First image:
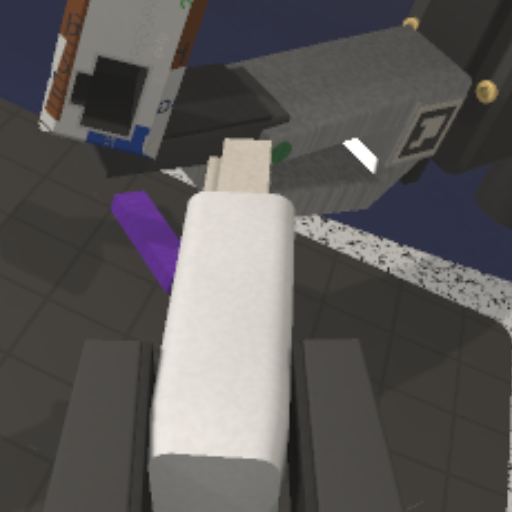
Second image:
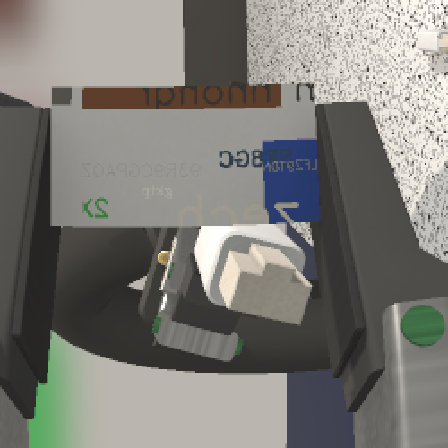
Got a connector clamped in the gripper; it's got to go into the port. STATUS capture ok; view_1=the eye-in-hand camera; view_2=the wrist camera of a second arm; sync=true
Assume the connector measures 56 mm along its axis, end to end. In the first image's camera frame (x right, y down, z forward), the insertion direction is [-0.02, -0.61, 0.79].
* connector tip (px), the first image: [247, 172]
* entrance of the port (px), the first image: [113, 97]
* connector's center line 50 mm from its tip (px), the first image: [219, 452]
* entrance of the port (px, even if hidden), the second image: [227, 160]
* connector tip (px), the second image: [270, 298]
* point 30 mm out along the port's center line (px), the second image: [217, 164]
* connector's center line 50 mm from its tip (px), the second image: [233, 239]
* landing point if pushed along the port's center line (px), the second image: [271, 299]
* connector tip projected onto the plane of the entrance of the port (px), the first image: [247, 166]

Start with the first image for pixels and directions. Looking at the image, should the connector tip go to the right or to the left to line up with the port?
left

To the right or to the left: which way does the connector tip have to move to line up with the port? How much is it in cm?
left, 1.96 cm

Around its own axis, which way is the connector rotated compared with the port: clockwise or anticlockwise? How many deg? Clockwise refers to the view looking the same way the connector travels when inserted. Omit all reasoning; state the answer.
anticlockwise, 17 degrees

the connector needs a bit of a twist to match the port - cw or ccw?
cw

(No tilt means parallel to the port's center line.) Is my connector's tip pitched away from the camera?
Yes.

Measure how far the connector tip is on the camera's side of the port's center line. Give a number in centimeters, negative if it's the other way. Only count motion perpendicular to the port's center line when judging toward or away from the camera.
-1.06

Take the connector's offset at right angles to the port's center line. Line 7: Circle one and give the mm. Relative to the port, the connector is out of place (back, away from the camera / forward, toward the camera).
Back, away from the camera, 10.6 mm

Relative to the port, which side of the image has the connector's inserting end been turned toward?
Right

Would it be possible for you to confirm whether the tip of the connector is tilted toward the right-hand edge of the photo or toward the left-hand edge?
It is tilted toward the right-hand edge.
